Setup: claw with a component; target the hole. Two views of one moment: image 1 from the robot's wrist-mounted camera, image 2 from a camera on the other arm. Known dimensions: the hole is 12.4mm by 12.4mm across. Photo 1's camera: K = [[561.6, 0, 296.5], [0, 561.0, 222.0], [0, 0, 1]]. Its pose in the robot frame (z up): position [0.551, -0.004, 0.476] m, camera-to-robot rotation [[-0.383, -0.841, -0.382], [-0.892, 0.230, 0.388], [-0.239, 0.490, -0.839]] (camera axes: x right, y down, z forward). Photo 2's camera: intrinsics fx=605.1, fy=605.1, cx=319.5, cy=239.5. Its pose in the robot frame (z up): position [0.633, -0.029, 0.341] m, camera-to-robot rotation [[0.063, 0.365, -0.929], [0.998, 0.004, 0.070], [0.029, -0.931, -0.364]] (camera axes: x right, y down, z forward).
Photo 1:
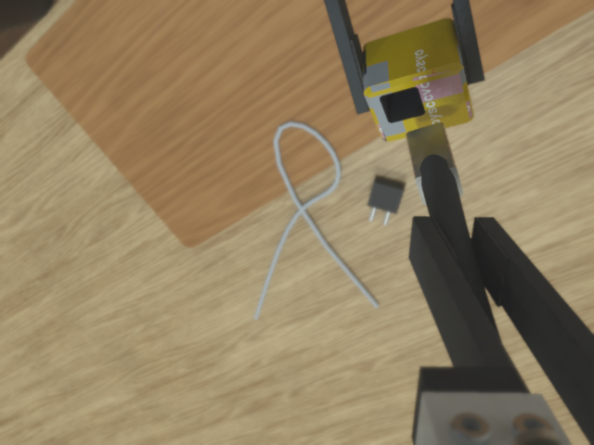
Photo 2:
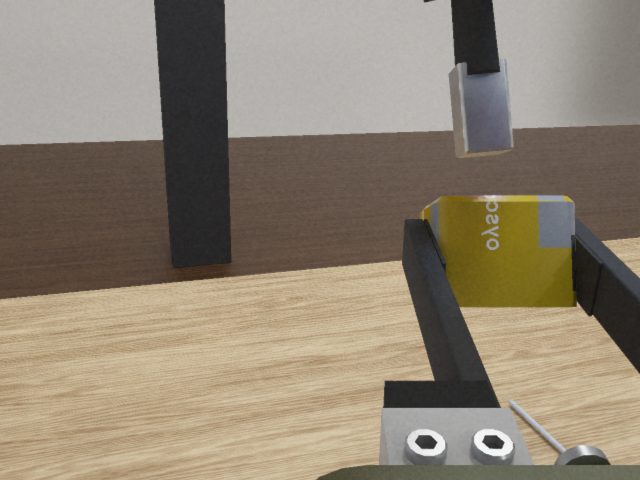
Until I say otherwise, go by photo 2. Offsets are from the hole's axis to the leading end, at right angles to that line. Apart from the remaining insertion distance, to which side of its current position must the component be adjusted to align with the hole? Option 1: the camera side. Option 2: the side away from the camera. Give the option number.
1
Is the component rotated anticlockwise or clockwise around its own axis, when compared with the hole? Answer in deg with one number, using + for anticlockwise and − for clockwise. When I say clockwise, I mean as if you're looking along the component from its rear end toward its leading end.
-0.6
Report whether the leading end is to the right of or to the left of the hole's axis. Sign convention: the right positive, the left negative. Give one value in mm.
-7.2
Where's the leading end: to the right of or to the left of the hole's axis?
Left
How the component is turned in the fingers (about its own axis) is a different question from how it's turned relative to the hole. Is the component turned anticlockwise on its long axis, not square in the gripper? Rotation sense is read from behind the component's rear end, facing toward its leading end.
Yes
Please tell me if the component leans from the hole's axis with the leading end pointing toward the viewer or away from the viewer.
Away
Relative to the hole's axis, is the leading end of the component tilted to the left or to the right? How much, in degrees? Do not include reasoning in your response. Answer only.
3.6° right
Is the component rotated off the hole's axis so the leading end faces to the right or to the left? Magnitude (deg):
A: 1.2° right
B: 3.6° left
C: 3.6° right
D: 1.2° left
C
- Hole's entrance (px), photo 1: (402, 105)
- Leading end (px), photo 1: (427, 140)
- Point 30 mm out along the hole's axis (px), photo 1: (408, 175)
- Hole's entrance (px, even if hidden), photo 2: (515, 200)
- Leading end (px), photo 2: (483, 154)
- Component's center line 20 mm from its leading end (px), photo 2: (476, 72)
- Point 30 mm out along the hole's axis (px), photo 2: (513, 75)
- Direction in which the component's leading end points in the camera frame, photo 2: [0.09, 0.99, 0.04]
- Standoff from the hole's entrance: 12.2 mm
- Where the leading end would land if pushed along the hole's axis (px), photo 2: (484, 203)
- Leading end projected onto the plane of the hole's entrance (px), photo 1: (424, 113)
